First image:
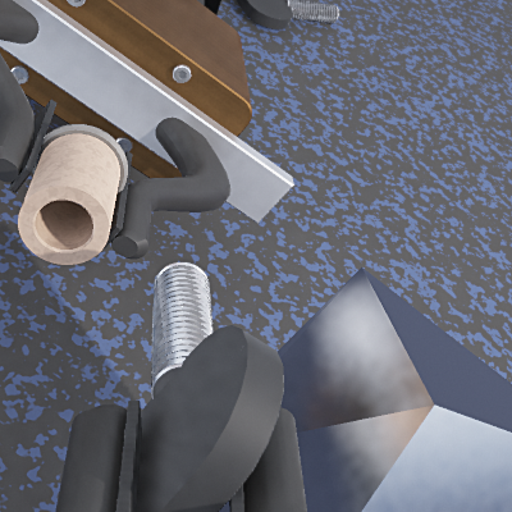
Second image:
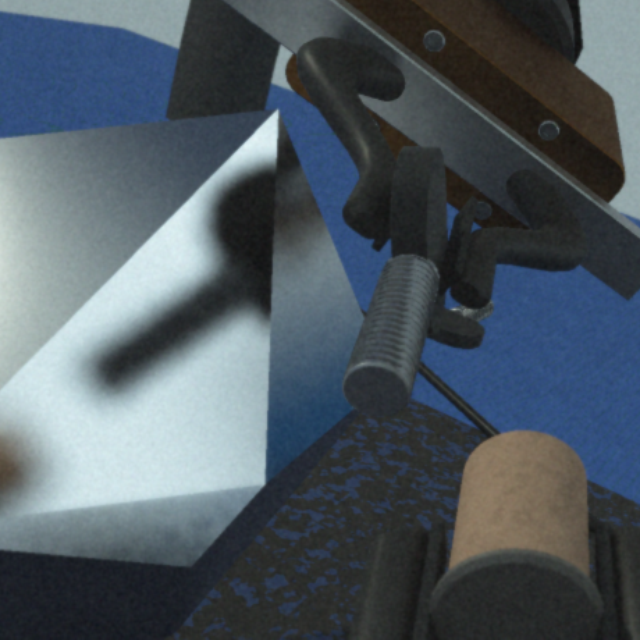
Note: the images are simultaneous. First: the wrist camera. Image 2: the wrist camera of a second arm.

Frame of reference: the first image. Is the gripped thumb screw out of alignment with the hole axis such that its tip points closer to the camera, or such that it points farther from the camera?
Farther

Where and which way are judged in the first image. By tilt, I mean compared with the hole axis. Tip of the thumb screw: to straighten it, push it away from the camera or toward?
Toward

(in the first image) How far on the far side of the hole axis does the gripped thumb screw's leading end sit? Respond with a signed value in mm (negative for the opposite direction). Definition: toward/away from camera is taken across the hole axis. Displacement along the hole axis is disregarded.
2.9

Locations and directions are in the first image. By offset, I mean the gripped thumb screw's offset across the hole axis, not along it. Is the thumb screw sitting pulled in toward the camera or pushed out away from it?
Pushed out away from the camera, 2.9 mm.

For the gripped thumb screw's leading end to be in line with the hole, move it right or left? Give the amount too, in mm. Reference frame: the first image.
Left, 22.4 mm

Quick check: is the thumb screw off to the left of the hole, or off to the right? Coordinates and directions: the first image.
It's off to the right.

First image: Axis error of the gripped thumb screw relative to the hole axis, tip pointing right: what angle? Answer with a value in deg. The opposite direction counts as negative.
-1.2

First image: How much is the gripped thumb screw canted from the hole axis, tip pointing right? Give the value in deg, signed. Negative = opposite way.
-1.2
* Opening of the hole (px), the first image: (63, 226)
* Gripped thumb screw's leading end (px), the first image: (181, 285)
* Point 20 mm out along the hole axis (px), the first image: (46, 289)
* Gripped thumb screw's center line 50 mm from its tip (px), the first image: (186, 487)
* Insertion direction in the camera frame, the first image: [-0.01, -0.47, 0.88]
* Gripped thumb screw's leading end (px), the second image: (375, 391)
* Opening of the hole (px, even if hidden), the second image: (524, 480)
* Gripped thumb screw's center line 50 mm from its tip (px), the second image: (427, 221)
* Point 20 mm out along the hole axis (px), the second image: (529, 396)
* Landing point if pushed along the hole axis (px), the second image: (363, 431)
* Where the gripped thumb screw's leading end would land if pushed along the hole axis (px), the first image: (182, 257)

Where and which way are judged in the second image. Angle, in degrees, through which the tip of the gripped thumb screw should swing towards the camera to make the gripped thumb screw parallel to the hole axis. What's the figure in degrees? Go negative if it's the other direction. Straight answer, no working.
4.9

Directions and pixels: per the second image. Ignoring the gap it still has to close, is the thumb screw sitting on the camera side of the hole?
Yes

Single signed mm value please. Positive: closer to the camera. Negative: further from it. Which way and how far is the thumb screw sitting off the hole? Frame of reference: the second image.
3.7
